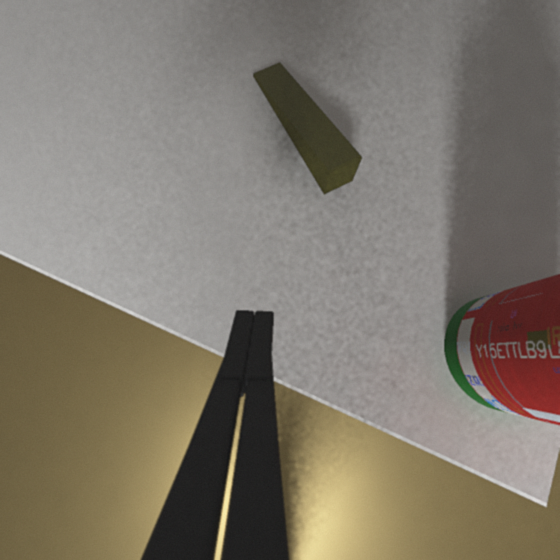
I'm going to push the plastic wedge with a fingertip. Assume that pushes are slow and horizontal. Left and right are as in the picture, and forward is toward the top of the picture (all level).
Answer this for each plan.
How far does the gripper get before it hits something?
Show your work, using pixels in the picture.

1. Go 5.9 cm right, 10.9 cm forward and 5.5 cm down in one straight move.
Path of the gripper's tip: (254, 319) to (354, 160)
Height above the table: 6.8 cm to 1.2 cm
After 11.0 cm, a finger hits the plastic wedge at (331, 173).
Answer: About 11.0 cm
